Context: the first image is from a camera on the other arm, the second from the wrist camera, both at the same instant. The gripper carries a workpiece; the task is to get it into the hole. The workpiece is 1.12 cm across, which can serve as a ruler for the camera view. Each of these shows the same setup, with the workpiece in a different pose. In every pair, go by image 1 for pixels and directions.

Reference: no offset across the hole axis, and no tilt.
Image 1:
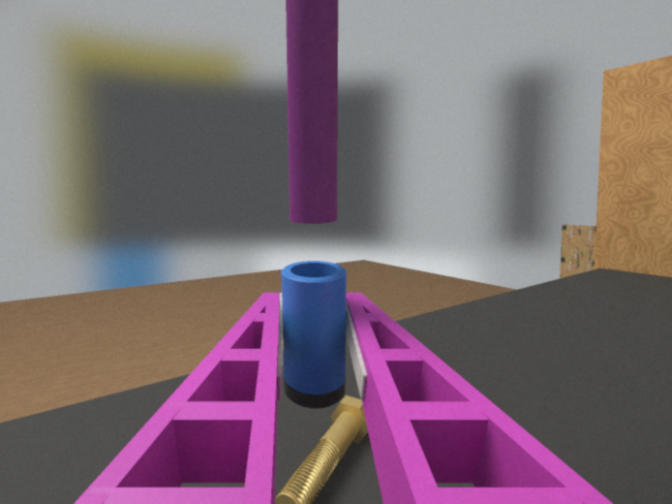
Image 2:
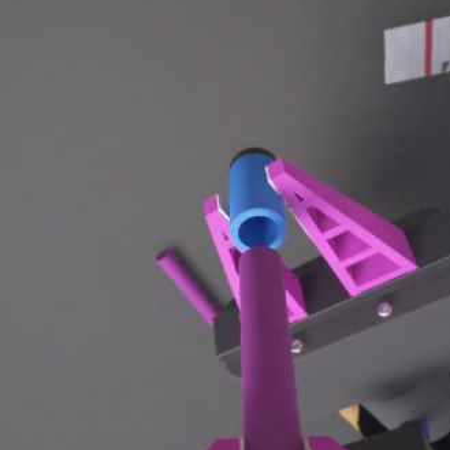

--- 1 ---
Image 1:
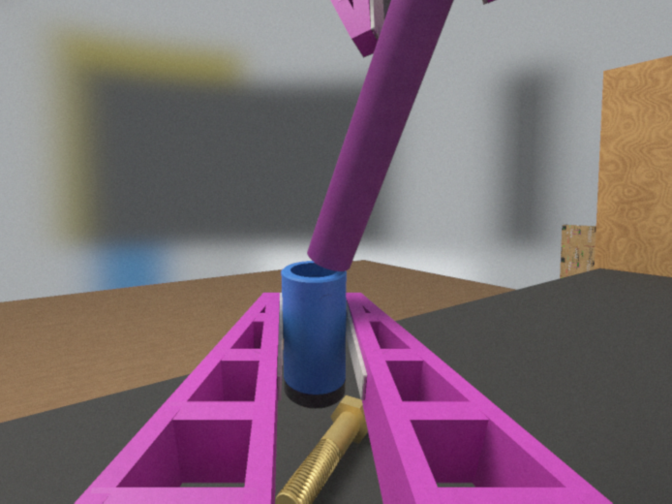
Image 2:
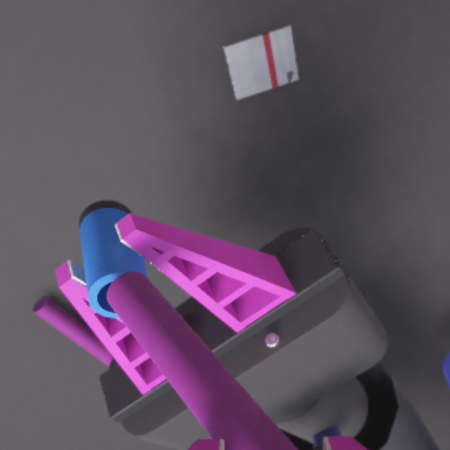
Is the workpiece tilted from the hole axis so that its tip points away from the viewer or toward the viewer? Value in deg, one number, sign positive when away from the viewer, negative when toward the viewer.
9
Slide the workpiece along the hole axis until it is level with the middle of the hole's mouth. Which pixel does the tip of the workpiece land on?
(328, 266)
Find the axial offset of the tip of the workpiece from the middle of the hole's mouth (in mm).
2.1

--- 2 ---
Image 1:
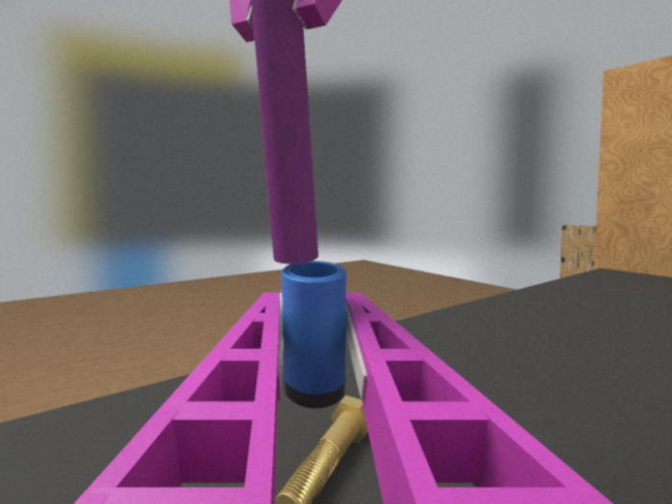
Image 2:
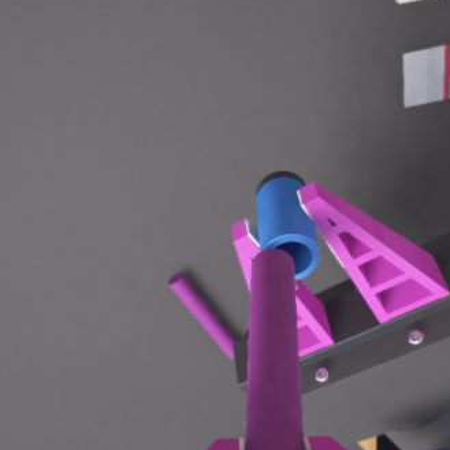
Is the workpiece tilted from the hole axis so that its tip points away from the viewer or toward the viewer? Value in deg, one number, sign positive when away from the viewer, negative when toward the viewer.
-1
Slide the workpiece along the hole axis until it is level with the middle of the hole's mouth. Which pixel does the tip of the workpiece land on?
(296, 266)
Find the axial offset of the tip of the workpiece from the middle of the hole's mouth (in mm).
2.5
